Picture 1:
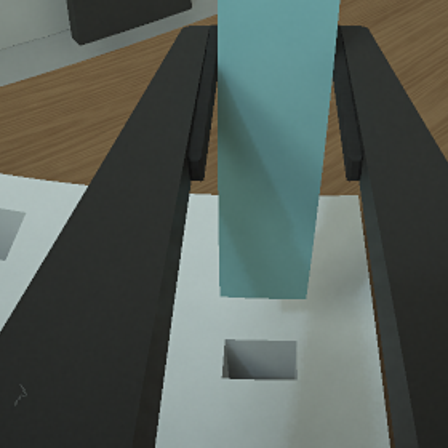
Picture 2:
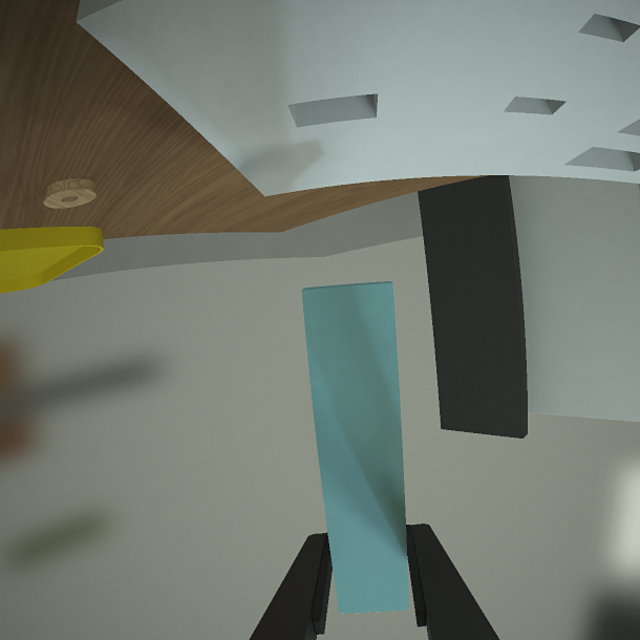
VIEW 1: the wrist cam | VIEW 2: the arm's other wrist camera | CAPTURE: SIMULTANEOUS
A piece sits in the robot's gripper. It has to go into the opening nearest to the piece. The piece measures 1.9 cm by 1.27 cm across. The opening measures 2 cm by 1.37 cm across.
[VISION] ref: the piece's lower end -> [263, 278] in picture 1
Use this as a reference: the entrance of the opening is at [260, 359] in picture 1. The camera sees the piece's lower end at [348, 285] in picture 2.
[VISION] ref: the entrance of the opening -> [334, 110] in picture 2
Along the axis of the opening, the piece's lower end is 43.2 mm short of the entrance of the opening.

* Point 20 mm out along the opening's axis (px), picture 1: [258, 324]
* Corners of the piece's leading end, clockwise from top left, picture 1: [225, 258], [302, 260], [303, 298], [222, 296]
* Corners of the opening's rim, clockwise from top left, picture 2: [287, 104], [378, 93], [376, 117], [296, 127]
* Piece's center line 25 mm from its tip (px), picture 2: [356, 394]
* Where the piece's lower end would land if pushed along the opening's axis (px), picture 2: [328, 108]
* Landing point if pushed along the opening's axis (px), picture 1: [265, 364]
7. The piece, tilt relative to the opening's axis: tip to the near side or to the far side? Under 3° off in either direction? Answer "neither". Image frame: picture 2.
neither
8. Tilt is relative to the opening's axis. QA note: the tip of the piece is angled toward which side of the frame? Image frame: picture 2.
Right
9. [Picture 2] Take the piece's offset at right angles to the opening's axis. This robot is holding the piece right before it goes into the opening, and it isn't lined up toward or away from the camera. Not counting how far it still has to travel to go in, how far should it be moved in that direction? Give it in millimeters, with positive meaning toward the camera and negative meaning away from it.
-1 mm
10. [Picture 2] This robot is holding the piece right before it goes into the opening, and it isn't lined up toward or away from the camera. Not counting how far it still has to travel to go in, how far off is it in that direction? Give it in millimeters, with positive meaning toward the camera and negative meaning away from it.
+1 mm
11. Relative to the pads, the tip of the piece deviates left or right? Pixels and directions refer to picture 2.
Right
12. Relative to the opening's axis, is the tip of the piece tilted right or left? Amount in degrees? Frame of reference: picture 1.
Left, 2°
